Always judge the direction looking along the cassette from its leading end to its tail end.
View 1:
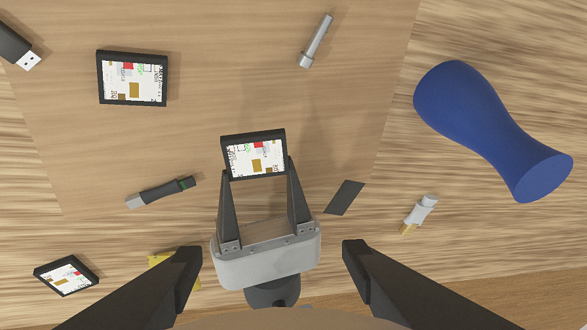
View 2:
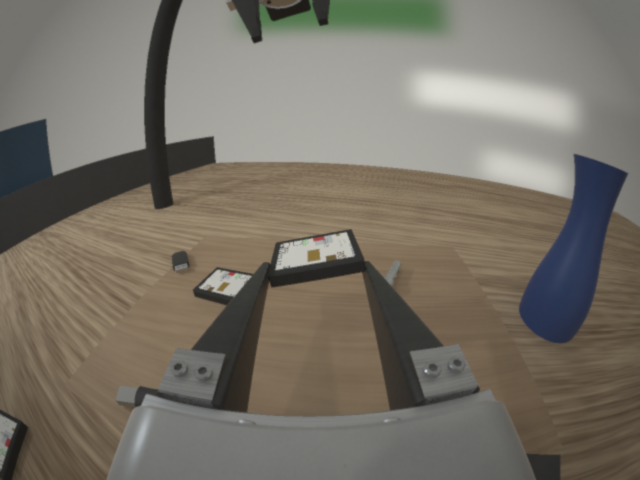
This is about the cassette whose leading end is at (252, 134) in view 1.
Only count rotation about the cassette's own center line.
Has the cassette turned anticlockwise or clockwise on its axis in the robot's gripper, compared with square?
clockwise
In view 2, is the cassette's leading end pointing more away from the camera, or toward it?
away
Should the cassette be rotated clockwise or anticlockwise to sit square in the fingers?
anticlockwise
